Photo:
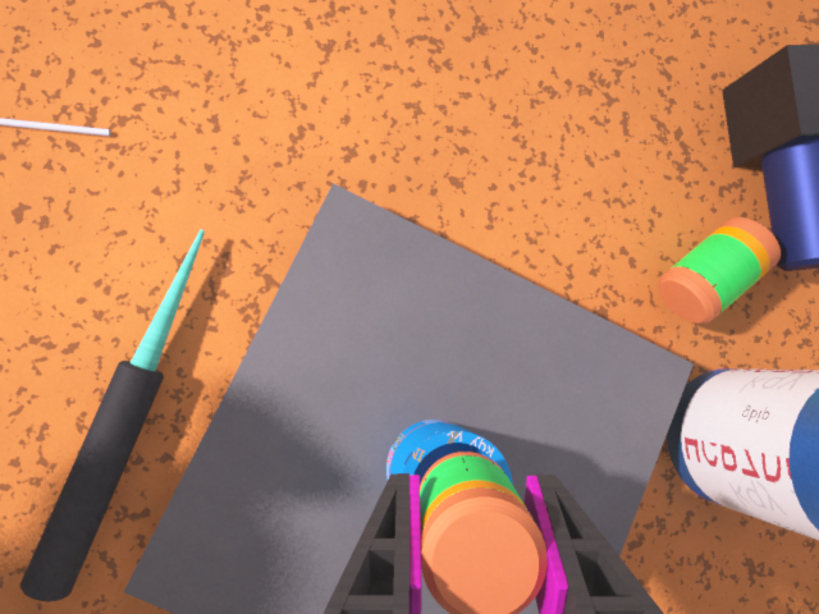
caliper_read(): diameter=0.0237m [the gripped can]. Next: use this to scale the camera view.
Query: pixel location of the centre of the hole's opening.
(456, 490)
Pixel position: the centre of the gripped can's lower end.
(464, 496)
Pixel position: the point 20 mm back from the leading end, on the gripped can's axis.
(473, 526)
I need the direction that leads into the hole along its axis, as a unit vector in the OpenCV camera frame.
[-0.14, 0.10, 0.98]
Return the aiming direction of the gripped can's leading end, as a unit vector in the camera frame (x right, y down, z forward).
[0.00, 0.01, 1.00]
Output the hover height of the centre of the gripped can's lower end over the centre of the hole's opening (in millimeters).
9.2
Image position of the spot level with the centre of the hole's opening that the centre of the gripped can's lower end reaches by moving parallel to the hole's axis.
(456, 488)
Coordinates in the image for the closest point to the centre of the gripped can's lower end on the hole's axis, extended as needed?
(465, 498)
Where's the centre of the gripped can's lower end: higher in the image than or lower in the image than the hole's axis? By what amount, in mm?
0.4 mm higher
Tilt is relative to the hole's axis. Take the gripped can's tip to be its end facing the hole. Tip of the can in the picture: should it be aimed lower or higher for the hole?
lower
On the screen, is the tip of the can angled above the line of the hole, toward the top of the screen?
Yes
